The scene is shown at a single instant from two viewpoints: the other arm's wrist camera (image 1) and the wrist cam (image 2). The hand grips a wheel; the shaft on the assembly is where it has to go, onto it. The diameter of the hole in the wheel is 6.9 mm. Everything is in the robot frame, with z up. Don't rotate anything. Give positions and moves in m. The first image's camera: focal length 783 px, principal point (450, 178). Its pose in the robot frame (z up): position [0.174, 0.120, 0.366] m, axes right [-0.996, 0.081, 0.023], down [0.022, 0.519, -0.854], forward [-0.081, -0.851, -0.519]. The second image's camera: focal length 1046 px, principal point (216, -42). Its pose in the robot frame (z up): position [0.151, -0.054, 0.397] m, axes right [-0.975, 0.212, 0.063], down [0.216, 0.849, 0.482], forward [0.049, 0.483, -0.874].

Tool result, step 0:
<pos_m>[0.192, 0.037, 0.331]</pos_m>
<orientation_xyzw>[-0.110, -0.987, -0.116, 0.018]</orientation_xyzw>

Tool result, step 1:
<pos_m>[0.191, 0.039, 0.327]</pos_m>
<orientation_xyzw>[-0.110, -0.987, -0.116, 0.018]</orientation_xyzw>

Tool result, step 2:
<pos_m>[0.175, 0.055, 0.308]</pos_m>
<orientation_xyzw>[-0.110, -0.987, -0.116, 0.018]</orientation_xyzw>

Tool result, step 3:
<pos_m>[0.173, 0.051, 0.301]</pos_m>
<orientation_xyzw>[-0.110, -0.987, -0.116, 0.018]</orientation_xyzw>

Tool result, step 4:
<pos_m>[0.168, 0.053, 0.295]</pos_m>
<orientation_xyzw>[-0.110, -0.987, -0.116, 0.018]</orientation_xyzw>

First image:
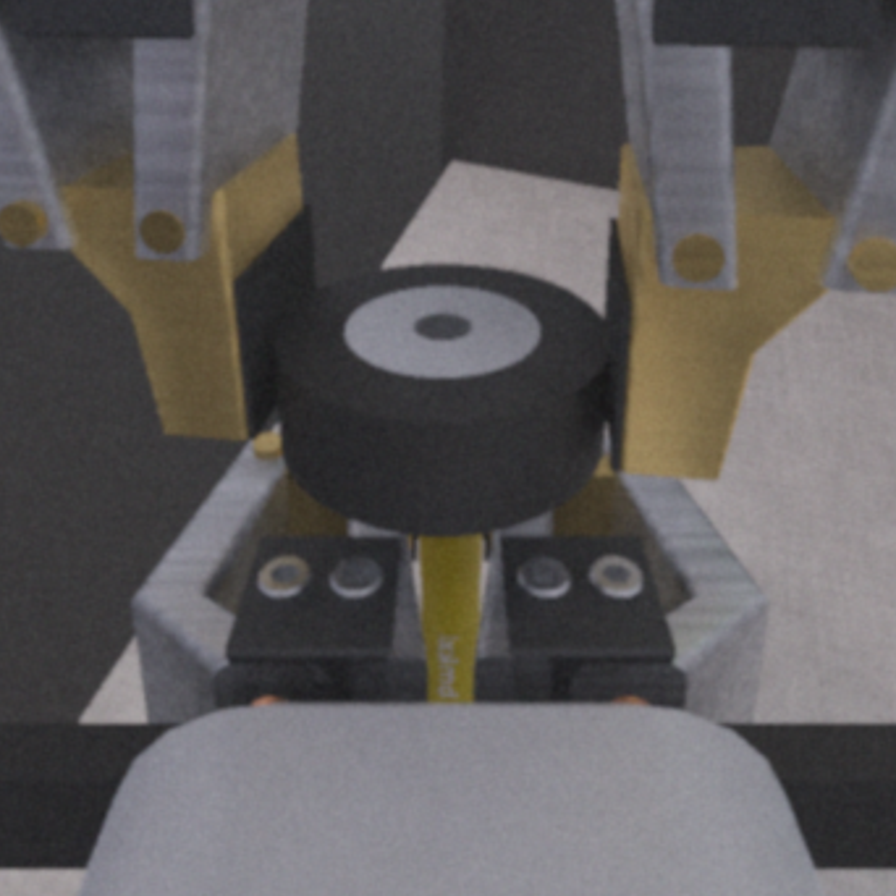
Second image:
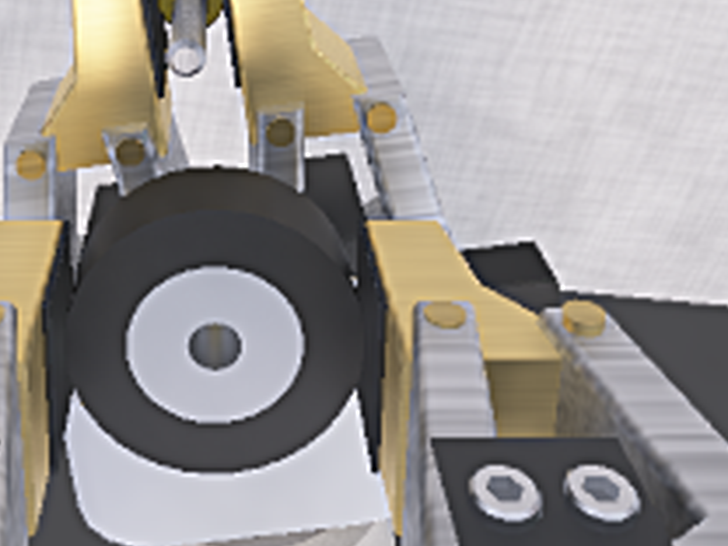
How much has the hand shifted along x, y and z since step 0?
[-0.024, 0.016, -0.036]
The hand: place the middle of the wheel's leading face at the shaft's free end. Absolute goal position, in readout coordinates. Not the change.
[0.164, 0.021, 0.285]
